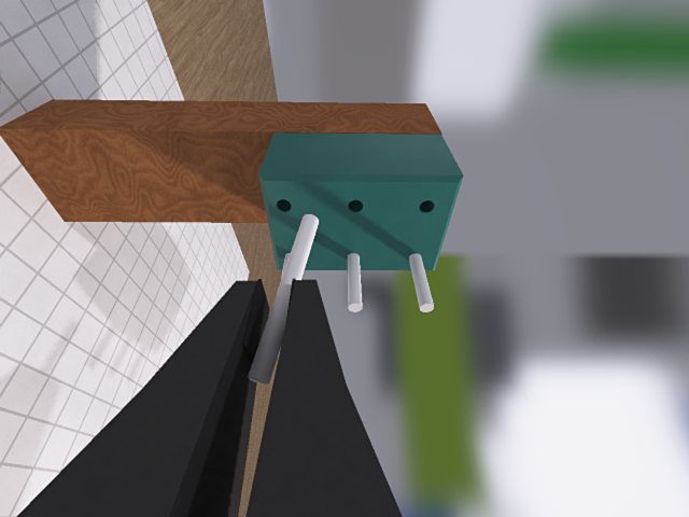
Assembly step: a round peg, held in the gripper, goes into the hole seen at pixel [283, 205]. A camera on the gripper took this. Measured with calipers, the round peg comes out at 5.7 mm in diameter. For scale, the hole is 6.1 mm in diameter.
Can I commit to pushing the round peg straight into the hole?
Not yet. Tilt the round peg's back end 8 degrees to the right and 14 degrees toward the viewer, pivoting on its tip. Move the round peg 10.7 mm to the left and 9.5 mm away from the viewer. Then push it straight in.
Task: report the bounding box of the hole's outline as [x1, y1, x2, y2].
[276, 199, 291, 211]
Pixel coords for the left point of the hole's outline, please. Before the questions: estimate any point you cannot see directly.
[276, 204]
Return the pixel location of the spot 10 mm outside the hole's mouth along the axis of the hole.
[280, 221]
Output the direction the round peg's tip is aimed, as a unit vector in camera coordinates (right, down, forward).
[0.18, -0.81, 0.56]
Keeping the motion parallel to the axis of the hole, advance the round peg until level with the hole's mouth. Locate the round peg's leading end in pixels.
[314, 191]
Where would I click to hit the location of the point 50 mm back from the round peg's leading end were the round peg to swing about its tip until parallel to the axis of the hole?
[296, 349]
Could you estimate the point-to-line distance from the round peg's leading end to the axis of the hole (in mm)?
14.3 mm
